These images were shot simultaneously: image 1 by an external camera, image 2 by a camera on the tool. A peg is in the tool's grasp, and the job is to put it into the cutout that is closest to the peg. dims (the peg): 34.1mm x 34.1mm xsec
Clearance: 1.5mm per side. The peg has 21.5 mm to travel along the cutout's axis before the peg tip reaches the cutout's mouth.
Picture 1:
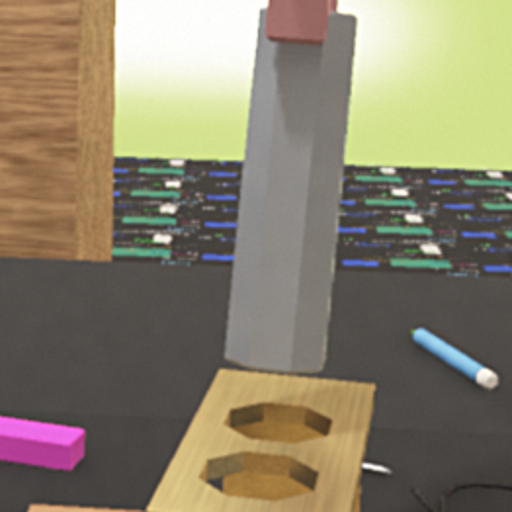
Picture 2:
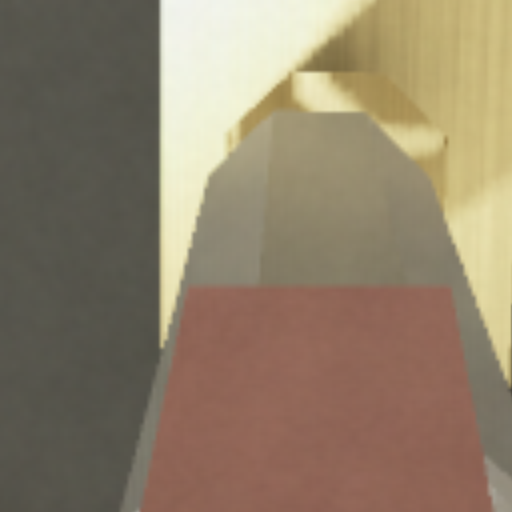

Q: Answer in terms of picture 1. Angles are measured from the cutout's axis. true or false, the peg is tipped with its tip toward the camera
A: true
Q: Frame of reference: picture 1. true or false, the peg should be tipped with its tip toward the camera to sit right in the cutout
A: false
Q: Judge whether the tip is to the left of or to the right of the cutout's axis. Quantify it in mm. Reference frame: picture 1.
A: Left, 2.1 mm
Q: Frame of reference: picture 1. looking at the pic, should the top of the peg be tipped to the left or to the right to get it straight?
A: left
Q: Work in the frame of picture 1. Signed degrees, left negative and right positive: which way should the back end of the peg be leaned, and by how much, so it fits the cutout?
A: -3°
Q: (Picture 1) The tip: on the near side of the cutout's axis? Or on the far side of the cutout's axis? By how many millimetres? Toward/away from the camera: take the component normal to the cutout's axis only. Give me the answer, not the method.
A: Far side, 1.4 mm
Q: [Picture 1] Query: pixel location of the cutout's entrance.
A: (278, 422)
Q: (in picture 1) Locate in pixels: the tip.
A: (274, 362)
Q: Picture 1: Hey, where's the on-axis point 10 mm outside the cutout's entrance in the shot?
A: (279, 395)
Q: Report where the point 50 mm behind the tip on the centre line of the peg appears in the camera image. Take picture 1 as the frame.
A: (288, 222)
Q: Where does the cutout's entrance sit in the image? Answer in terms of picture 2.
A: (335, 178)
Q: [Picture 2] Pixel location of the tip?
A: (318, 218)
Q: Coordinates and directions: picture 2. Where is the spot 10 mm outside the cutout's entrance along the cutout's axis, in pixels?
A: (334, 199)
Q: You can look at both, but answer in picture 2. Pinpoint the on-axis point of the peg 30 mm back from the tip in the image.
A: (321, 272)
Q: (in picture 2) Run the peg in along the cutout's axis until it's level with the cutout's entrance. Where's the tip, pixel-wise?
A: (322, 171)
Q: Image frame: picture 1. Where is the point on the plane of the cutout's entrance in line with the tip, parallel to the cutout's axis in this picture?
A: (272, 420)
